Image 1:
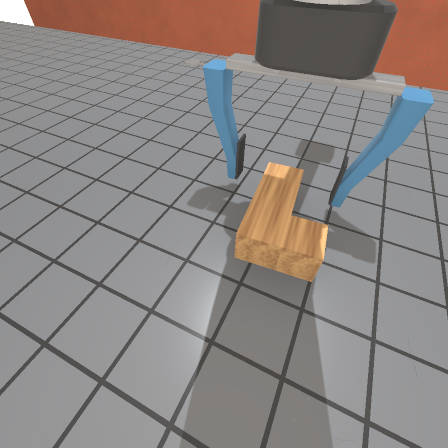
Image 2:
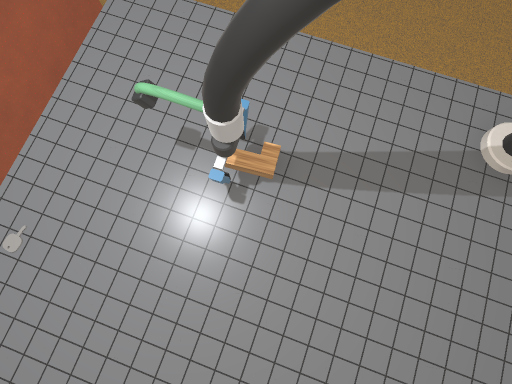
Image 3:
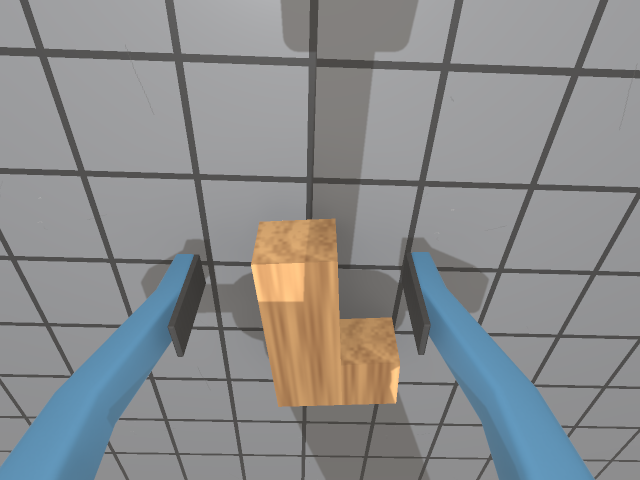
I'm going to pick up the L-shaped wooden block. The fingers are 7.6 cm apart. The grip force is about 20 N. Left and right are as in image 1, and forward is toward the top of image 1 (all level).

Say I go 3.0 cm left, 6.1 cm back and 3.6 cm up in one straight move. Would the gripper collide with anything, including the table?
No
